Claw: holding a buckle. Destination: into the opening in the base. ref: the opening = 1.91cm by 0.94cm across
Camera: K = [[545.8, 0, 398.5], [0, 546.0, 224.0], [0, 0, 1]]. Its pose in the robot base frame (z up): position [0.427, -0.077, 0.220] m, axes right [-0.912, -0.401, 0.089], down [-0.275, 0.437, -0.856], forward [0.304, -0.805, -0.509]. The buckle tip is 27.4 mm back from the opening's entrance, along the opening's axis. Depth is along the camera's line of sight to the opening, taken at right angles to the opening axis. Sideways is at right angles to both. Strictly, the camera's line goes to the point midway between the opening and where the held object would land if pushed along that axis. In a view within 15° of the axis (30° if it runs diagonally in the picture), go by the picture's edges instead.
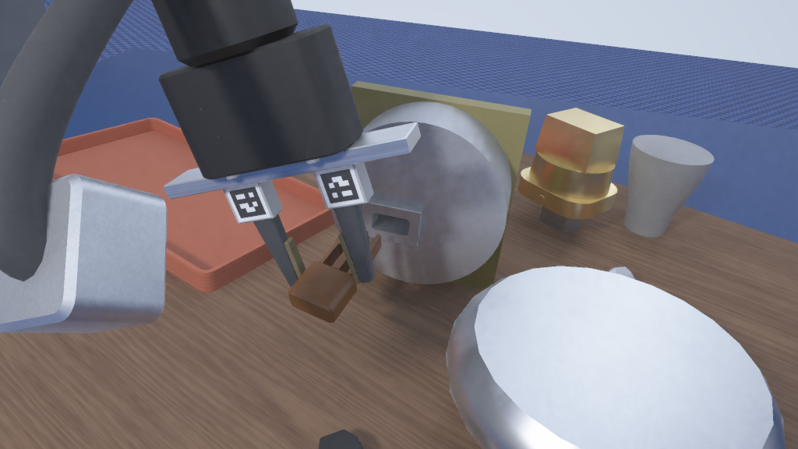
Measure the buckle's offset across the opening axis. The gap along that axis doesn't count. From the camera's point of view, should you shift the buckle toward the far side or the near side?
The far side
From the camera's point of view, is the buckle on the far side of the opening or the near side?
The near side
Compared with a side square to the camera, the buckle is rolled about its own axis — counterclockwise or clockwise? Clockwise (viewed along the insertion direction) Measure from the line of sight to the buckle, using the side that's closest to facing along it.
counterclockwise
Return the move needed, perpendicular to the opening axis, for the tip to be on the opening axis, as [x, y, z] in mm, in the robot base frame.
[-4.8, -0.8, -8.3]
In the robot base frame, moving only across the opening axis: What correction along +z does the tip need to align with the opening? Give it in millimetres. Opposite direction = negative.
-8.3
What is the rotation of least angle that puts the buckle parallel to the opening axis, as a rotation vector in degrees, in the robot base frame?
[16, 3, 13]
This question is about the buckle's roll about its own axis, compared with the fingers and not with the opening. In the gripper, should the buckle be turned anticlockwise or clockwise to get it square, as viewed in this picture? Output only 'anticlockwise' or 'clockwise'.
anticlockwise
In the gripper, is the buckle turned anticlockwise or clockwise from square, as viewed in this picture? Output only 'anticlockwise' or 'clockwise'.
clockwise
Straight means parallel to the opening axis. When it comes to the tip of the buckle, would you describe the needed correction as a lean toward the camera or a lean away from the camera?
Away
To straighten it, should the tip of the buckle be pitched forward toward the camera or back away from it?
The tip should be pitched back away from the camera.
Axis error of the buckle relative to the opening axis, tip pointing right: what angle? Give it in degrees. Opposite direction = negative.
6.0
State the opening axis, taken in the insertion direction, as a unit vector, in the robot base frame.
[0.17, -0.99, 0.00]
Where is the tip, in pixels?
(365, 235)
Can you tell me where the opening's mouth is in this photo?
(390, 224)
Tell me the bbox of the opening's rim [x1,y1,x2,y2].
[371, 212, 410, 236]
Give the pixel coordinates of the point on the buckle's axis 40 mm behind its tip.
(315, 300)
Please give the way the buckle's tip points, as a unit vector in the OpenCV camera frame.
[0.47, -0.64, 0.61]
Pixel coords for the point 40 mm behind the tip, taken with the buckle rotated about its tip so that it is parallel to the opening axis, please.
(335, 286)
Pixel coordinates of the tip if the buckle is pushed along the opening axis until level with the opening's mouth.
(382, 207)
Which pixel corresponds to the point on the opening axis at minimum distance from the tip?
(374, 253)
